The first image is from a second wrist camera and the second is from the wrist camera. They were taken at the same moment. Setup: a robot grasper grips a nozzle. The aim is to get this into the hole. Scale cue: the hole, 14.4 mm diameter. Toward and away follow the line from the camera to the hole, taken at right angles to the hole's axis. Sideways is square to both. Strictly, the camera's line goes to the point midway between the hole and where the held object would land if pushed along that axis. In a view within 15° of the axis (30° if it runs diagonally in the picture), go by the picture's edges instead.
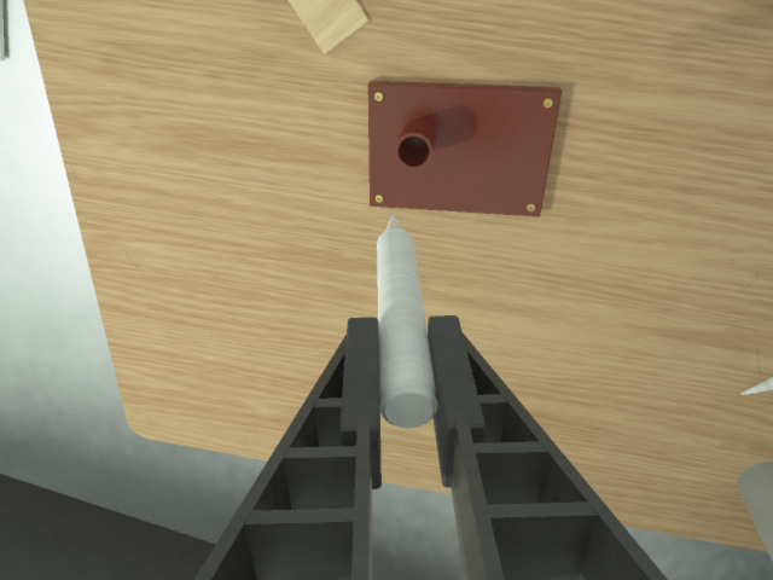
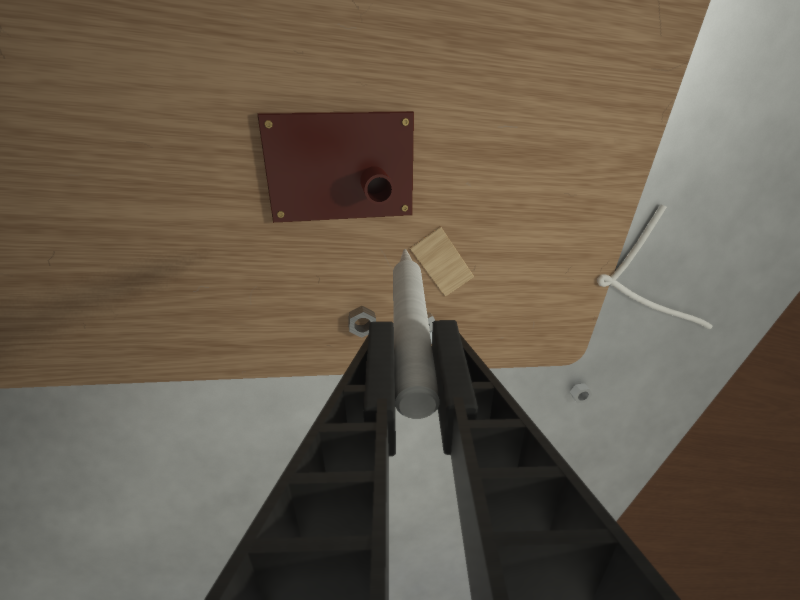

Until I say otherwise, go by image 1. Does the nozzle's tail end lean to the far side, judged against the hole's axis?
no
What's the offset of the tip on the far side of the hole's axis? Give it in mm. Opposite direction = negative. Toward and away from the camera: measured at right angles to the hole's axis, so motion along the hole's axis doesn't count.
-5.7
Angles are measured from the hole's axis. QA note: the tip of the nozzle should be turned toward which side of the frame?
Right
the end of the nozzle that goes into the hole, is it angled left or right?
left
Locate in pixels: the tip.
(392, 217)
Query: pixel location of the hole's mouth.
(413, 151)
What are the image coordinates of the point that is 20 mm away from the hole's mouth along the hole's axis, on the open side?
(409, 167)
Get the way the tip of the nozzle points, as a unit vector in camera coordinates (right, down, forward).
[-0.02, -0.51, 0.86]
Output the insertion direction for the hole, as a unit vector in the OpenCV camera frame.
[0.14, -0.54, 0.83]
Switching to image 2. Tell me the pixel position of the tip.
(405, 250)
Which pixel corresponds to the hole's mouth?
(379, 189)
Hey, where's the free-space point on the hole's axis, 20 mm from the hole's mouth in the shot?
(384, 198)
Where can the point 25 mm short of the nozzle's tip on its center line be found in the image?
(407, 278)
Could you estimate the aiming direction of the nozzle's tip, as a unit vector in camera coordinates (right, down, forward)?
[-0.02, -0.51, 0.86]
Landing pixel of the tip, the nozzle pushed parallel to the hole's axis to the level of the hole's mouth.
(377, 199)
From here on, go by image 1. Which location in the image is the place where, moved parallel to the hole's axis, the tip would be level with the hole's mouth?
(416, 139)
